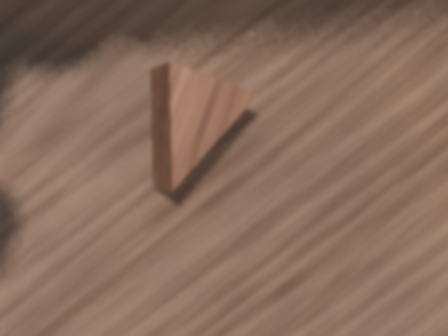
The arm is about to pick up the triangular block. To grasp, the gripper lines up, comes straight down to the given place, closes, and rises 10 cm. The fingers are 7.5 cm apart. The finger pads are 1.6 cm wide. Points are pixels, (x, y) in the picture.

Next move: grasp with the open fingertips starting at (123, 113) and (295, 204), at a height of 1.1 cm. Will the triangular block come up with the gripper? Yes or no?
Yes
